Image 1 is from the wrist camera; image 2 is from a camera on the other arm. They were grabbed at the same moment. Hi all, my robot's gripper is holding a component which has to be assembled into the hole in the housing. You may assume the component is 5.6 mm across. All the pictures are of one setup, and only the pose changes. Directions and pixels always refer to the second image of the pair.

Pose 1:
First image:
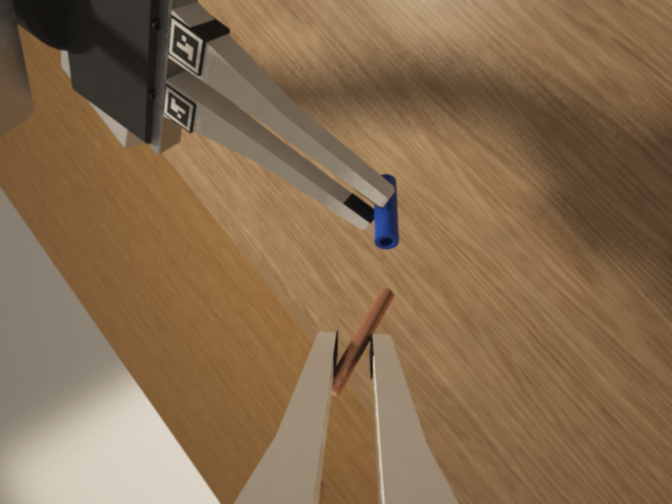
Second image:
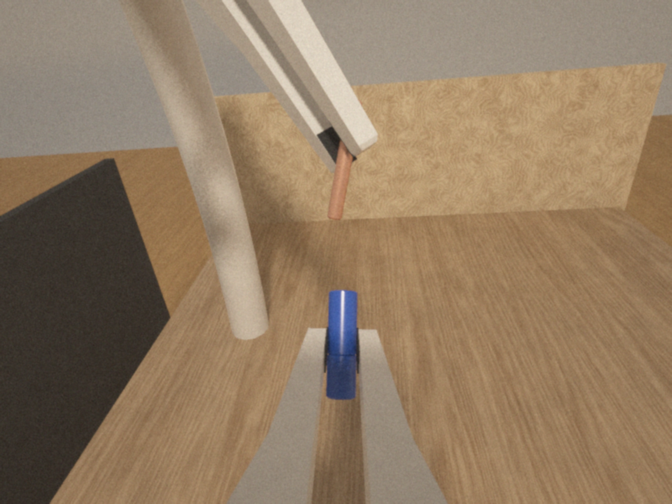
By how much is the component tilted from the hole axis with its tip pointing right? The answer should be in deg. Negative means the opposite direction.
-8.6
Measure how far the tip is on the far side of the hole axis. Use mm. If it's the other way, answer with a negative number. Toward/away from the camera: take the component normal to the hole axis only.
-1.9
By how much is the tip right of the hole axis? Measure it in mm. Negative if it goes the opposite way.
-4.0
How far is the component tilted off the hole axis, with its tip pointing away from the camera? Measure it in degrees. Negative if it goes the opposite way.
24.5
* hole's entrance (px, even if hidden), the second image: [343, 291]
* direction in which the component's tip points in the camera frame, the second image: [-0.17, 0.96, 0.22]
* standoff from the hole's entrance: 27.0 mm

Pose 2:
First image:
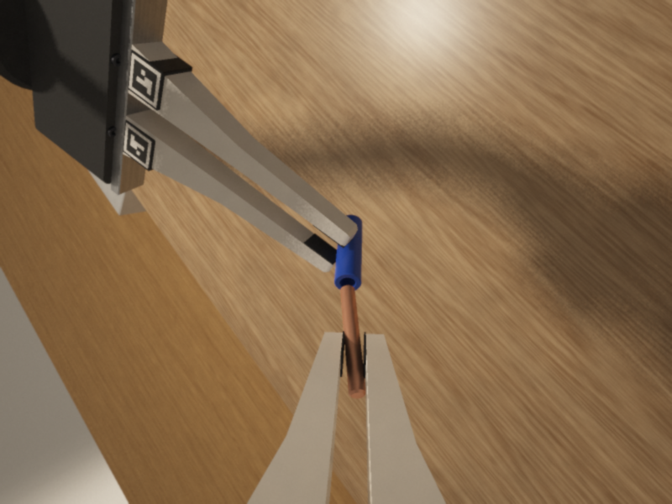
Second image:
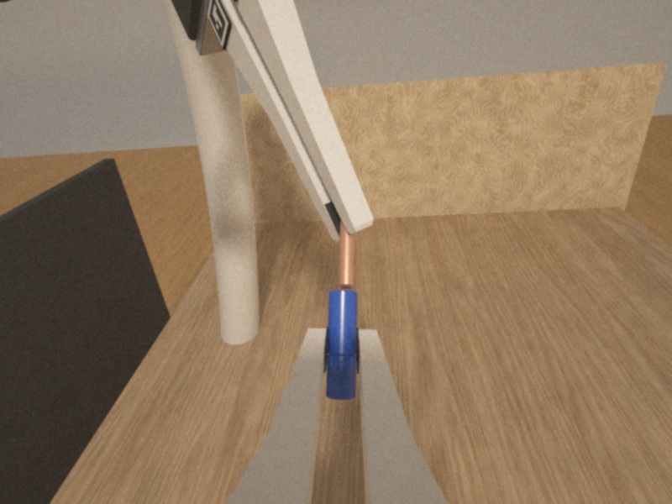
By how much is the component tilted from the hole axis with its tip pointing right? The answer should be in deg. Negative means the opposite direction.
0.1
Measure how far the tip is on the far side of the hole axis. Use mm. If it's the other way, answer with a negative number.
0.4
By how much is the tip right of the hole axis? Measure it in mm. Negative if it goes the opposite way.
1.1
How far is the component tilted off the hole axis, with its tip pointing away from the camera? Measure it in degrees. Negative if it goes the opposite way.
-7.1
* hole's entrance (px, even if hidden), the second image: [343, 291]
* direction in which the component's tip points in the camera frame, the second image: [-0.02, 0.95, -0.32]
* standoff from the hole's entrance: 1.6 mm

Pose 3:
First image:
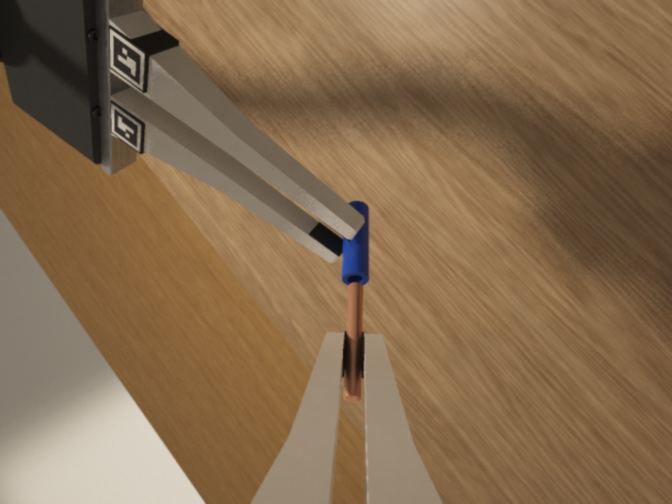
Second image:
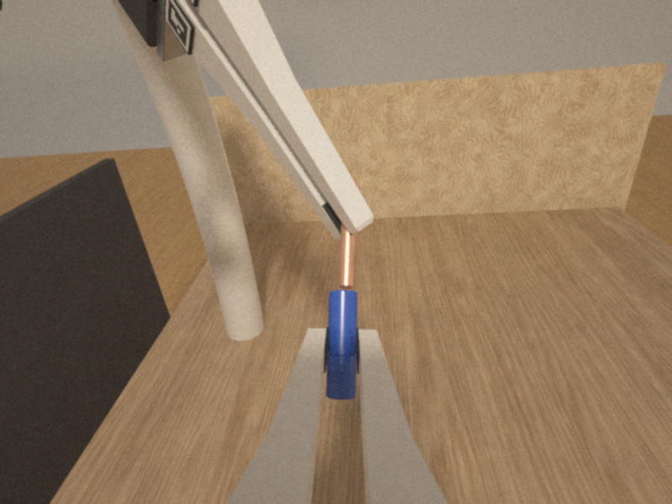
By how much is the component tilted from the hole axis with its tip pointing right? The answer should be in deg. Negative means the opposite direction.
-1.0
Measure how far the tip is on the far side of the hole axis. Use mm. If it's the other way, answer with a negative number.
0.8
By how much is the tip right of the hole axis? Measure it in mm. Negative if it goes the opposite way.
1.0
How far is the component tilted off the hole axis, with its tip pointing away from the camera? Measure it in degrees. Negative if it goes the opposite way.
0.1
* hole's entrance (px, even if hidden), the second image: [343, 291]
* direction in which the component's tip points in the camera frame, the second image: [-0.04, 0.98, -0.20]
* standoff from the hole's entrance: 1.4 mm
